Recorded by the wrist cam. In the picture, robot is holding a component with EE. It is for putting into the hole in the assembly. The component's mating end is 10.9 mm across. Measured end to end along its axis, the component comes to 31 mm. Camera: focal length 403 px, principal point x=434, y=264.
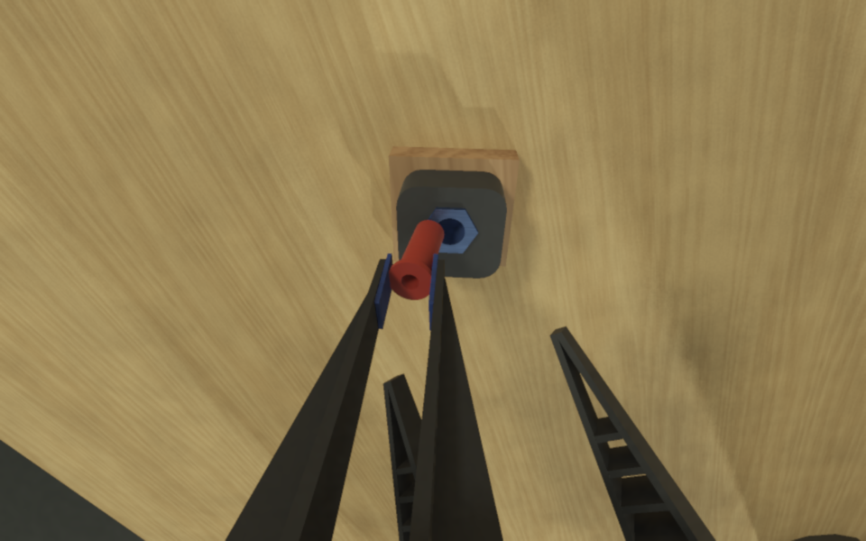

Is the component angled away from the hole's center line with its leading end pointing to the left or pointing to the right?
right

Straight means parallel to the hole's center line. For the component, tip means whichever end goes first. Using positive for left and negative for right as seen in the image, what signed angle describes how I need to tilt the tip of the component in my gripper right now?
7°

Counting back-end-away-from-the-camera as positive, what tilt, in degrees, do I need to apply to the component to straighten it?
-2 degrees

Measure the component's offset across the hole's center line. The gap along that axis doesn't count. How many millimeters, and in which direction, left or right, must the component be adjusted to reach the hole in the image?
7.5 mm, right

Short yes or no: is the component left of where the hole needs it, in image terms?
Yes

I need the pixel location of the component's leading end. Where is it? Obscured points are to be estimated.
x=429, y=233

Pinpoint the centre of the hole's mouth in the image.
x=449, y=231

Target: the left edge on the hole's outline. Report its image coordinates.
x=434, y=230

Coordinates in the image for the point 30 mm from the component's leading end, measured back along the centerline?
x=410, y=281

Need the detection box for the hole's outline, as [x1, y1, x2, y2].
[434, 218, 465, 245]

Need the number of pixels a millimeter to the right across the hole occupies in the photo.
2.7

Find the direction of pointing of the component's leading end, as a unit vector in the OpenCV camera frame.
[0.19, -0.56, 0.80]

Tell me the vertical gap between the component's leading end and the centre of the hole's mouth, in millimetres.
1.5 mm

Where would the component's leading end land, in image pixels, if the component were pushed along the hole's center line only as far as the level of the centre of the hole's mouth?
x=429, y=231
